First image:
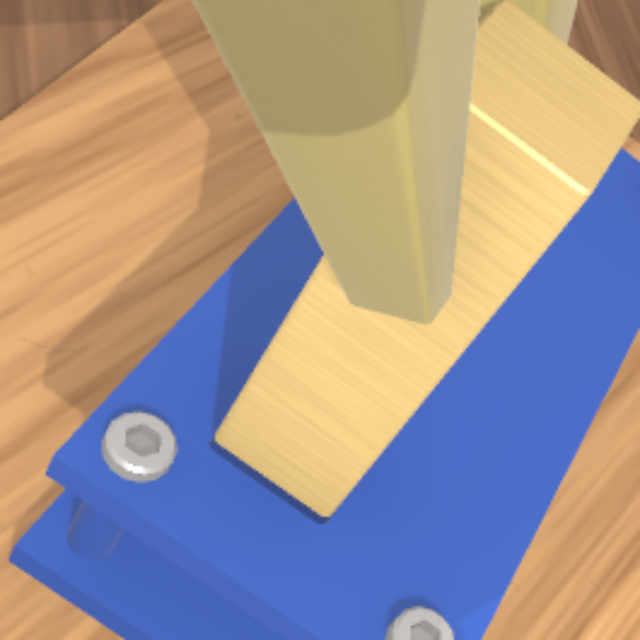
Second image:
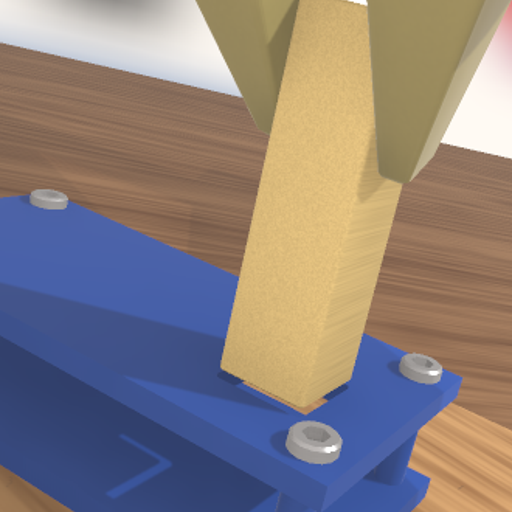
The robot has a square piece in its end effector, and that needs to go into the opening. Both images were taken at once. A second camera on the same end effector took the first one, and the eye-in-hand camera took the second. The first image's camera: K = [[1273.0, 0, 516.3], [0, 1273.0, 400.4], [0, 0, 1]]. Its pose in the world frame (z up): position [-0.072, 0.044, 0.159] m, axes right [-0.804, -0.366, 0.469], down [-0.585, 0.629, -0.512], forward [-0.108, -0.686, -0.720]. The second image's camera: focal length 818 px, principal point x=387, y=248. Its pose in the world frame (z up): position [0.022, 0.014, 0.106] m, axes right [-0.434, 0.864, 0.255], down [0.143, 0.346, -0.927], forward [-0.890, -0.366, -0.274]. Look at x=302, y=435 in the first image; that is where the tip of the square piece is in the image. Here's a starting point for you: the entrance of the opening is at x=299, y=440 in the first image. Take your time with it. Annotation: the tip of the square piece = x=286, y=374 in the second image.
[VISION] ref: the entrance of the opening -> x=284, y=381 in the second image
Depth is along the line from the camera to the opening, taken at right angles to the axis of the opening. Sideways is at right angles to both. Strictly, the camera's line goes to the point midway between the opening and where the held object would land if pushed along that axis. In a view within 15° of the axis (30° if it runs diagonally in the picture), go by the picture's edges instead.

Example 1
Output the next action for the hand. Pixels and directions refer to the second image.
It's lined up and straight, so slide it straight in.
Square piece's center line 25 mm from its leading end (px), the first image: x=402, y=294
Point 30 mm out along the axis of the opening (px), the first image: x=420, y=268
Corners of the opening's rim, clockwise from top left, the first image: x=276, y=358, x=385, y=435, x=323, y=528, x=205, y=445
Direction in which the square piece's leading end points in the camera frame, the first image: [-0.47, 0.52, 0.72]
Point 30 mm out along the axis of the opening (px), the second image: x=335, y=177
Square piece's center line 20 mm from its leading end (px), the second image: x=319, y=241
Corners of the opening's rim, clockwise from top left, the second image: x=213, y=375, x=271, y=348, x=351, y=386, x=299, y=418
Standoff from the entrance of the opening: 1.1 mm
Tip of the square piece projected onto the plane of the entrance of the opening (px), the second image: x=285, y=381
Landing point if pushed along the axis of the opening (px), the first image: x=298, y=440
